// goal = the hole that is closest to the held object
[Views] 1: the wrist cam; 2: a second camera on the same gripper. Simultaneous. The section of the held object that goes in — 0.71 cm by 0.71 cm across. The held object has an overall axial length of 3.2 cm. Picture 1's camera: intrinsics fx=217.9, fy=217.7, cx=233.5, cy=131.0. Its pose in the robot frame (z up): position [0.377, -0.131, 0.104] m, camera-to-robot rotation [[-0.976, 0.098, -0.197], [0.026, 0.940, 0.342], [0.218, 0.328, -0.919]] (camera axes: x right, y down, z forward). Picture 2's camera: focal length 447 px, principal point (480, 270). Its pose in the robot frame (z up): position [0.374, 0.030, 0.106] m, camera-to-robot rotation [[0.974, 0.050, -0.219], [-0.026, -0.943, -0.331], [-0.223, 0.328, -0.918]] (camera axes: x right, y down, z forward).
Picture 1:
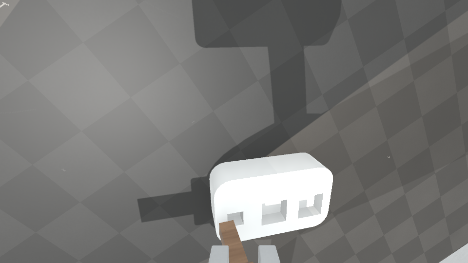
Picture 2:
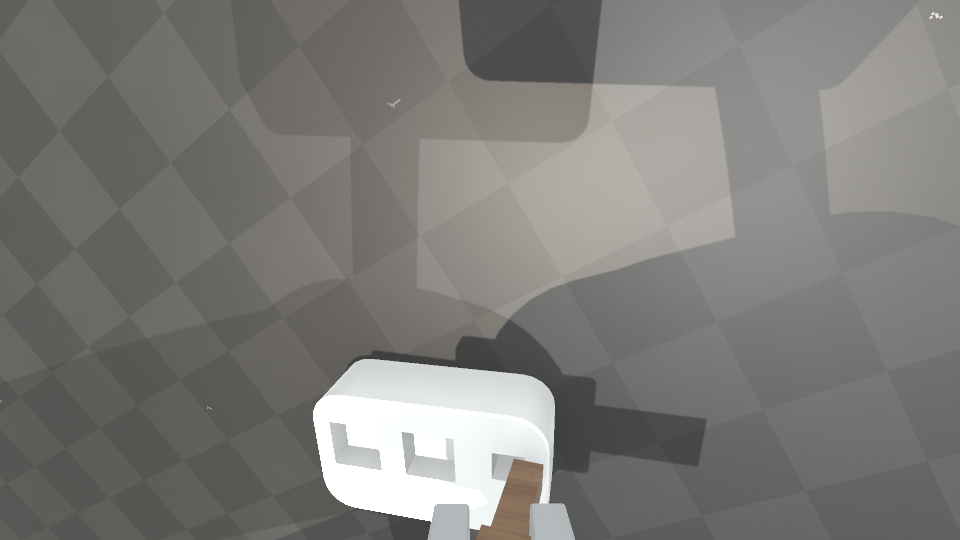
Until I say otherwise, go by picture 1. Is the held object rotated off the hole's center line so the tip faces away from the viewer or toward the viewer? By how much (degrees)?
7° toward

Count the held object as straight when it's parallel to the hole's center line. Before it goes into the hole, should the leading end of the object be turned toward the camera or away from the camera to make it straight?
away

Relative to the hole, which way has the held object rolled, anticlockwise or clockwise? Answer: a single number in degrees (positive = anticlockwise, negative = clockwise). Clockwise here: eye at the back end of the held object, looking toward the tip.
-1

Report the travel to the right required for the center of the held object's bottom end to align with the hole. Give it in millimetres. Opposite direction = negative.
5.4

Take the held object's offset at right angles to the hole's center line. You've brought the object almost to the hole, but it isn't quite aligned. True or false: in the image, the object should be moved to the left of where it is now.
False

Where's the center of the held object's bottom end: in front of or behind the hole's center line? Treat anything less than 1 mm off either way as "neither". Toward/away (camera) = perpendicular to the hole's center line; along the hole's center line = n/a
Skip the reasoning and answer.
neither
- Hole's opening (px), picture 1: (235, 219)
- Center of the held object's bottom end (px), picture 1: (226, 226)
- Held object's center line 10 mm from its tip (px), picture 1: (231, 244)
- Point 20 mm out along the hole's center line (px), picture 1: (246, 253)
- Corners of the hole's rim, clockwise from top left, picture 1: (227, 214), (243, 211), (243, 224), (227, 227)
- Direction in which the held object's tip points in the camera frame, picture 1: [-0.28, -0.42, 0.86]
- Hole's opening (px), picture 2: (507, 469)
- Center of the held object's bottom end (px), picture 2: (528, 474)
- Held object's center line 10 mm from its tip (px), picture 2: (519, 504)
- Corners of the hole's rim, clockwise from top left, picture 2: (491, 453), (524, 458), (524, 484), (492, 479)
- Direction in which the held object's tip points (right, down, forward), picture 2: [0.28, -0.22, 0.93]
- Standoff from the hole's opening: 2.1 mm
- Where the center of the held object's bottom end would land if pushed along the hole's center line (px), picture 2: (529, 468)
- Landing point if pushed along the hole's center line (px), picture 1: (225, 223)
